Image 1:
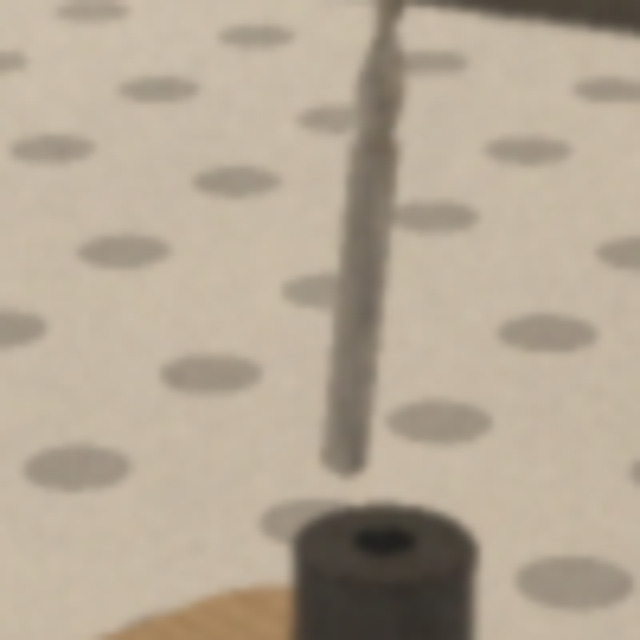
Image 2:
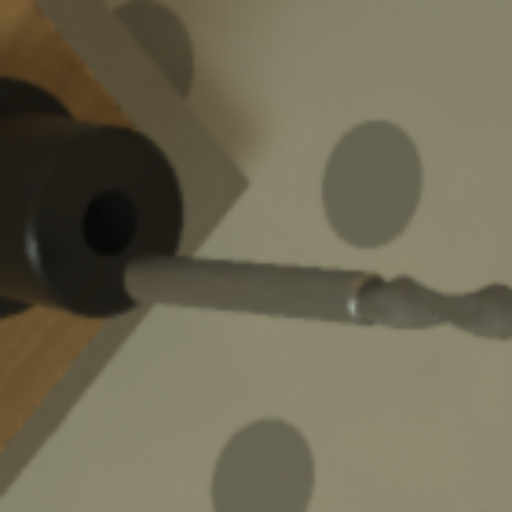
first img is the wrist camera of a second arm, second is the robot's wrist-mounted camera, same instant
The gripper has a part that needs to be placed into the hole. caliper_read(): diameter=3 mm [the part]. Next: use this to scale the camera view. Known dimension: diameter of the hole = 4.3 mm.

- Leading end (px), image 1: (343, 467)
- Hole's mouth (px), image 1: (384, 541)
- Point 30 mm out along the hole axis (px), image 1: (393, 81)
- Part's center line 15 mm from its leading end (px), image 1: (365, 244)
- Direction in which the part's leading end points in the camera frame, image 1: [-0.06, 0.83, 0.55]
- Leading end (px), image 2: (141, 277)
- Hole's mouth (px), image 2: (110, 223)
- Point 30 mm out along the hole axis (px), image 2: (426, 289)
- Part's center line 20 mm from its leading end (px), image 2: (352, 297)
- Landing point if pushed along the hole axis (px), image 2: (97, 267)
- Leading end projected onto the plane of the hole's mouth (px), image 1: (342, 533)
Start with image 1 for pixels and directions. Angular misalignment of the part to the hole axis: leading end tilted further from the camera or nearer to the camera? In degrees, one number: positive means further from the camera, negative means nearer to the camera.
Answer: 1
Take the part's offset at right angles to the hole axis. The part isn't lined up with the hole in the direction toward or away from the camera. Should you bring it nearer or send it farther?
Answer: Nearer
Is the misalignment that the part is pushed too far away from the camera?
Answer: Yes
